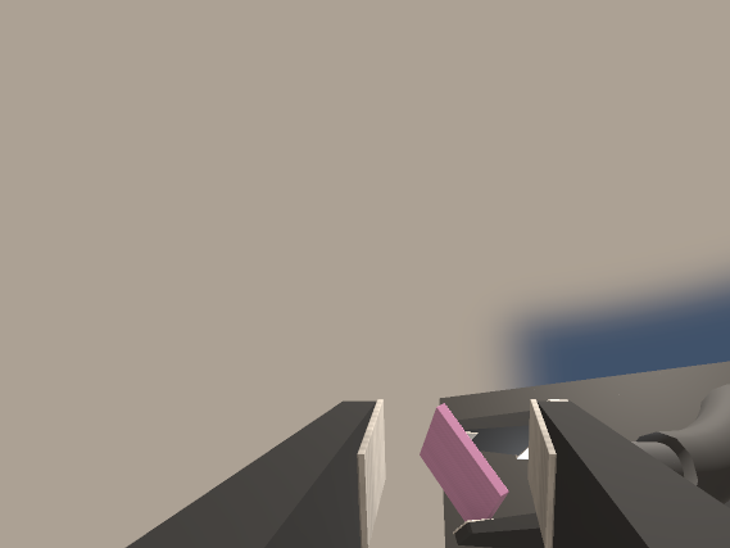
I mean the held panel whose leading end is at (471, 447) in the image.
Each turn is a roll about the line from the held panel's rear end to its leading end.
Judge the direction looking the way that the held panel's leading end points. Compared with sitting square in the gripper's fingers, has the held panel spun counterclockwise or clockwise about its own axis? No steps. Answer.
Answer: Clockwise
